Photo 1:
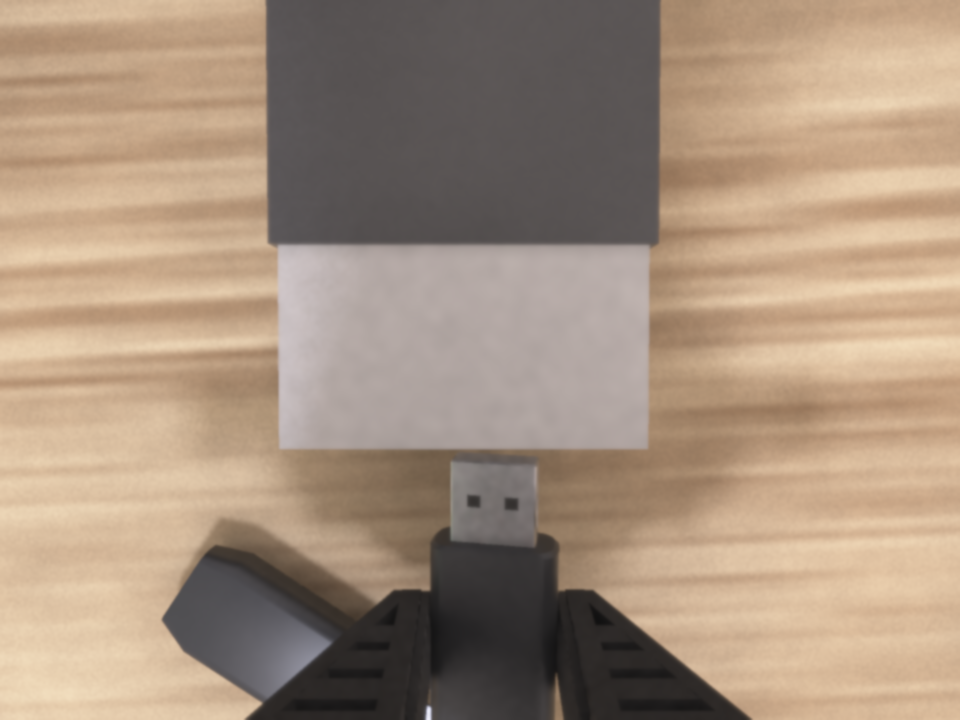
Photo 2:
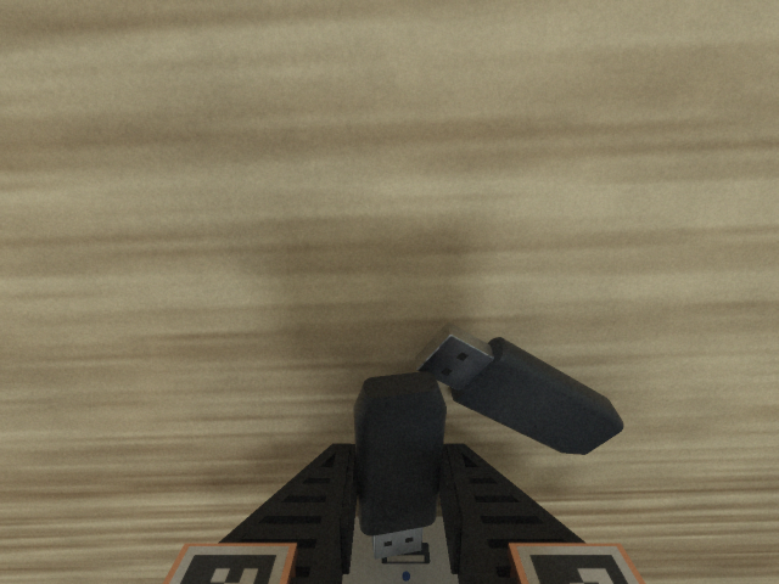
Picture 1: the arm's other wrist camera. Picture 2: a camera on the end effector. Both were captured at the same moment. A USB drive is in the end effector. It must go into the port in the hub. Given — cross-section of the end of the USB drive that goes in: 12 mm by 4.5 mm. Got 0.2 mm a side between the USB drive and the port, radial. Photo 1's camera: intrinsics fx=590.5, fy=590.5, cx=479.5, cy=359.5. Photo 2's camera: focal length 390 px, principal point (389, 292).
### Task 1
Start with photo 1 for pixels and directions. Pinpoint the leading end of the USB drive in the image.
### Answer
(495, 458)
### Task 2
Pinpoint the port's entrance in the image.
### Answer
(479, 435)
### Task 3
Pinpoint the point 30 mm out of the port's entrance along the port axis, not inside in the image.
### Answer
(479, 646)
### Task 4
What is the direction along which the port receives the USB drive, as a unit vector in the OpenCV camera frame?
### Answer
[0.00, -1.00, -0.02]
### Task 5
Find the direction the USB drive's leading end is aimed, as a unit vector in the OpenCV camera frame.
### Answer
[0.01, -0.99, -0.12]
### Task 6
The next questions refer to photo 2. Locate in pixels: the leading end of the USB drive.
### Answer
(396, 546)
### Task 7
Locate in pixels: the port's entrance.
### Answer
(405, 553)
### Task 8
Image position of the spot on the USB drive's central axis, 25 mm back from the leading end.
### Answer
(398, 480)
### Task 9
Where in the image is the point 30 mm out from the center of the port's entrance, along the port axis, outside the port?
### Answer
(408, 487)
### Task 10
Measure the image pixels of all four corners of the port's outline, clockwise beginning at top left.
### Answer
(381, 542), (428, 542), (430, 563), (381, 563)
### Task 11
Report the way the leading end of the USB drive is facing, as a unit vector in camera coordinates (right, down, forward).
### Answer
[-0.01, 0.89, 0.46]
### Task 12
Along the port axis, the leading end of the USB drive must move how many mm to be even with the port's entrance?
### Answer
3 mm
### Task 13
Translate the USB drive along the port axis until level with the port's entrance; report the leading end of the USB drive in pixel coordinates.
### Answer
(396, 552)
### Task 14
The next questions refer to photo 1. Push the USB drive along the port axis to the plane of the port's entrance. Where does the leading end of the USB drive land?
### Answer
(495, 435)
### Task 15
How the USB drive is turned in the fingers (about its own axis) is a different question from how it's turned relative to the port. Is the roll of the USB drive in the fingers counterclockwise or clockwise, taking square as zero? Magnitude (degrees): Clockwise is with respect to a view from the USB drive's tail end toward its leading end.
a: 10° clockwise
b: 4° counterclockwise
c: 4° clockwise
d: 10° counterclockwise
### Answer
d
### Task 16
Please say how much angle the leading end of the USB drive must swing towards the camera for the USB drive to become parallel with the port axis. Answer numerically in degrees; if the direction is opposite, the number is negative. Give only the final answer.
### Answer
-6
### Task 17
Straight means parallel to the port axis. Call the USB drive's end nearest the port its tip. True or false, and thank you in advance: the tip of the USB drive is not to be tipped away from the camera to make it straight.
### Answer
False
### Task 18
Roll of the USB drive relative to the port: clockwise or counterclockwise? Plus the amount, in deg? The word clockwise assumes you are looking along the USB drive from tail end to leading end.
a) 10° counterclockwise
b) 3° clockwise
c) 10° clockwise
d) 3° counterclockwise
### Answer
a
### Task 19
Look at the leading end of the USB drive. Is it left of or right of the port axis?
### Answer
Right
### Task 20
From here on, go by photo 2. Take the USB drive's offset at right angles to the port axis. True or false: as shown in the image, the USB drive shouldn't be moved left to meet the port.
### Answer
True
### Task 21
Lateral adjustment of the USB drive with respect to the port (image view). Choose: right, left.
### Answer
Right
